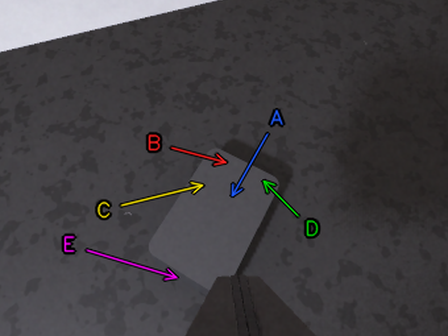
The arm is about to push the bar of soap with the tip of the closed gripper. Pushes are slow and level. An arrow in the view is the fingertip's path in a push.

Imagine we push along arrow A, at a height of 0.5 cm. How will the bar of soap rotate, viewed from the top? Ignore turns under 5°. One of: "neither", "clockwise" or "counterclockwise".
neither

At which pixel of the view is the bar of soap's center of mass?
(216, 219)

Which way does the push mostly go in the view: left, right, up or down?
down

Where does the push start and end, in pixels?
From (267, 133) to (232, 195)
